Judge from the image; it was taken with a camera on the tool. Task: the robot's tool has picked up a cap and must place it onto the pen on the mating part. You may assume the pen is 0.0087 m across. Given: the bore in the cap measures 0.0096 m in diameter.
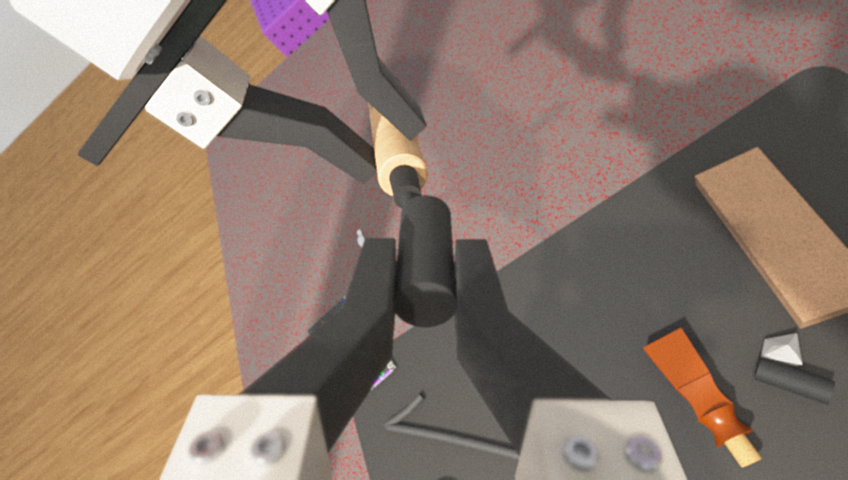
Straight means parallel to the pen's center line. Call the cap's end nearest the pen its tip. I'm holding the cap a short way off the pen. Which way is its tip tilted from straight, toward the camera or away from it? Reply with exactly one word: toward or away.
away
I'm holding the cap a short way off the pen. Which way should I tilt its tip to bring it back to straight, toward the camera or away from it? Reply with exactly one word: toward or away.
toward
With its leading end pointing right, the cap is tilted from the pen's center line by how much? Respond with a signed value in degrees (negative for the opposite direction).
9
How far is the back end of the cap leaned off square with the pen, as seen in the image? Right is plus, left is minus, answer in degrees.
-9°
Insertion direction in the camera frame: [-0.14, -0.61, 0.78]
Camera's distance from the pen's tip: 12.5 cm
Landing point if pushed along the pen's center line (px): (424, 211)
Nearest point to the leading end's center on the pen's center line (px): (412, 216)
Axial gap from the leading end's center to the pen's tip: 1.8 mm
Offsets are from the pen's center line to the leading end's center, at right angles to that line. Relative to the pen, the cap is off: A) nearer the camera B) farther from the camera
B
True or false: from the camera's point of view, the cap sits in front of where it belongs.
False
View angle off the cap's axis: 35°
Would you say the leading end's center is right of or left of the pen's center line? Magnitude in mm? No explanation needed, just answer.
3.5 mm right
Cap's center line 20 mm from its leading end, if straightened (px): (438, 265)
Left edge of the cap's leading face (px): (401, 219)
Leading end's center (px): (425, 215)
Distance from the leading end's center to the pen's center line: 3.6 mm
